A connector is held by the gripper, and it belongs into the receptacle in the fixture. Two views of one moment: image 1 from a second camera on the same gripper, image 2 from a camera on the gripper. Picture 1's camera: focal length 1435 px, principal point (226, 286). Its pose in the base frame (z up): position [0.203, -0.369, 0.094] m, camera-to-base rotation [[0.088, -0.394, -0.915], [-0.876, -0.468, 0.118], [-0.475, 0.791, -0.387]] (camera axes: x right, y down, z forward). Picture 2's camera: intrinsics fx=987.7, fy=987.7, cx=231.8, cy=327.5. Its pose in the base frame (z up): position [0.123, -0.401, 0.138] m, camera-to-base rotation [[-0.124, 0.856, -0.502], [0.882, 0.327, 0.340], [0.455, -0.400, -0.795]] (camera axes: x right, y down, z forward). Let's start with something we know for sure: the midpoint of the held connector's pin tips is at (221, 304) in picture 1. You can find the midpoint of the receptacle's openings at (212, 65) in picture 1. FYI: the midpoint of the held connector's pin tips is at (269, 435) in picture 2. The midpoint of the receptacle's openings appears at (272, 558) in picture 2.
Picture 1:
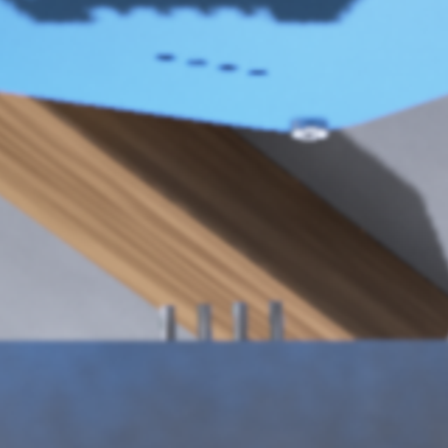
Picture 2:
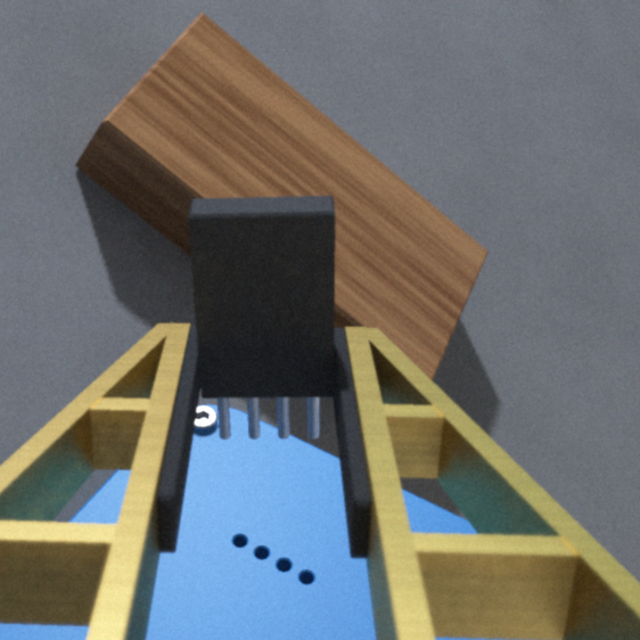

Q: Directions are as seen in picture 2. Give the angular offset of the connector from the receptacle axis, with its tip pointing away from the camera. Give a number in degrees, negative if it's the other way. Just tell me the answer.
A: -12
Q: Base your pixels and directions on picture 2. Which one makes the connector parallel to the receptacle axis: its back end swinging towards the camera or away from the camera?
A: towards
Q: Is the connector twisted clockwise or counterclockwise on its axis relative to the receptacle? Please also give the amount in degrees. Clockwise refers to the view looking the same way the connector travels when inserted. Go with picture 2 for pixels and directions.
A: 31 deg counterclockwise
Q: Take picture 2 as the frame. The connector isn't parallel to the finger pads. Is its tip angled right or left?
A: right
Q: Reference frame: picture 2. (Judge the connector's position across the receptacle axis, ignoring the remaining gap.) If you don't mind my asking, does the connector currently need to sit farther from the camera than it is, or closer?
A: closer
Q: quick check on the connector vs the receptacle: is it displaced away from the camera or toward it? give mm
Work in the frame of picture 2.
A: away from the camera, 1.6 mm
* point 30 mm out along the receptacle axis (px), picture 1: (212, 371)
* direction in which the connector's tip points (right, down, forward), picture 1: [-0.04, -1.00, -0.08]
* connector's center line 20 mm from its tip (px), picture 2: (264, 289)
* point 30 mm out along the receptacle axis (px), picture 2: (277, 408)
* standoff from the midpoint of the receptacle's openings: 23.4 mm
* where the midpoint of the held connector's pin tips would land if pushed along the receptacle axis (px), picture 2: (266, 548)
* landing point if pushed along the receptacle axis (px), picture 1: (221, 69)
